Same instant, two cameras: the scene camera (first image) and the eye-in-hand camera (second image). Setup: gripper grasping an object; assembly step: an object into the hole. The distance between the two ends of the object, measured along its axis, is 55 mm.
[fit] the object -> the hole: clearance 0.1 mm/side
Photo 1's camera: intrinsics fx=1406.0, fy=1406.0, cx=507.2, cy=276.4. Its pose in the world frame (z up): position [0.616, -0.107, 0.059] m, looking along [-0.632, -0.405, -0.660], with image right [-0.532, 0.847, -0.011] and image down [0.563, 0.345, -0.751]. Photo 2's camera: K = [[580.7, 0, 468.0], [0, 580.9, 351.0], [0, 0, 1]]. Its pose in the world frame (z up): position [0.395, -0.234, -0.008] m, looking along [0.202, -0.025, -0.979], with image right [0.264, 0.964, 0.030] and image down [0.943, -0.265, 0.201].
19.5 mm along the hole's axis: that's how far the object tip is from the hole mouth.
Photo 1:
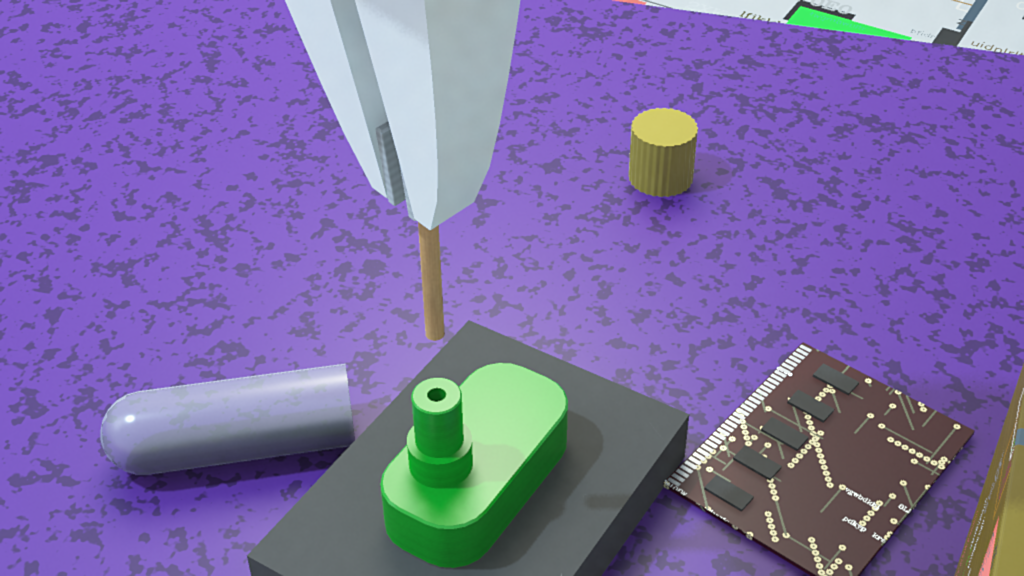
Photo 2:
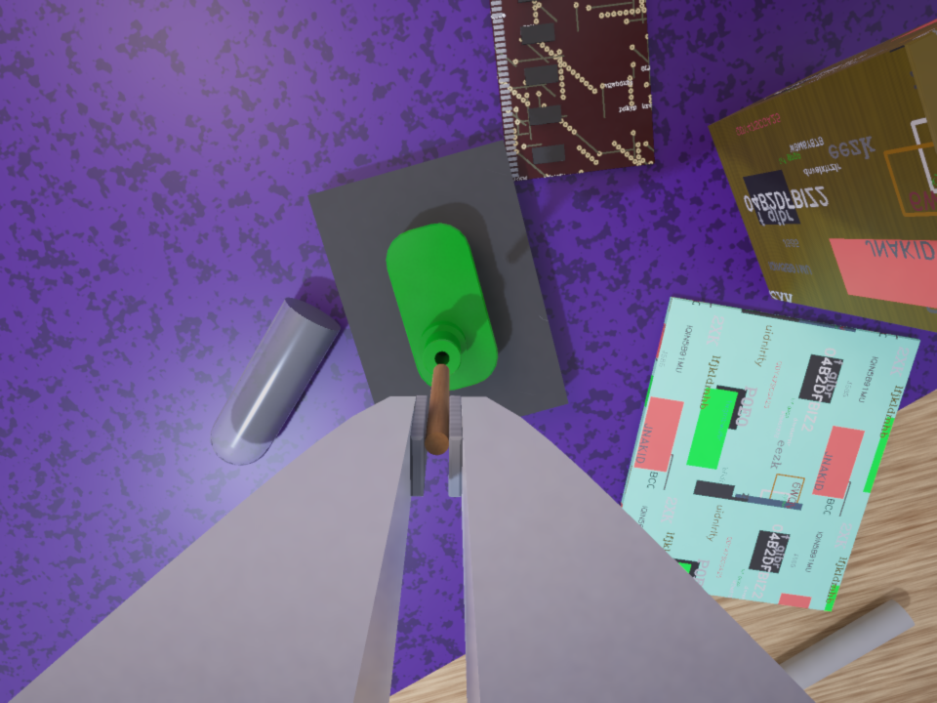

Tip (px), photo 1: (435, 334)
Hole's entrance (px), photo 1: (436, 394)
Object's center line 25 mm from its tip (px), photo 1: (429, 250)
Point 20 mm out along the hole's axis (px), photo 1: (432, 333)
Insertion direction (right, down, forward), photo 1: [0.01, 0.75, 0.66]
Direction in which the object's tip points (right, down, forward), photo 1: [0.01, 0.75, 0.66]
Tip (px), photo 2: (441, 371)
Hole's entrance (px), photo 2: (442, 358)
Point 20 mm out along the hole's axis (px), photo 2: (441, 374)
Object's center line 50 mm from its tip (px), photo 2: (437, 434)
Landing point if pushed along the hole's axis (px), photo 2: (442, 356)
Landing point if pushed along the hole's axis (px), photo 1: (438, 393)
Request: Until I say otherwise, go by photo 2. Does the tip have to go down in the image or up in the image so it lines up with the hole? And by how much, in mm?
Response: Down, 1 mm
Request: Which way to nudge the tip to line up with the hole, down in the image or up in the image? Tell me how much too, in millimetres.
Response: Down, 1 mm
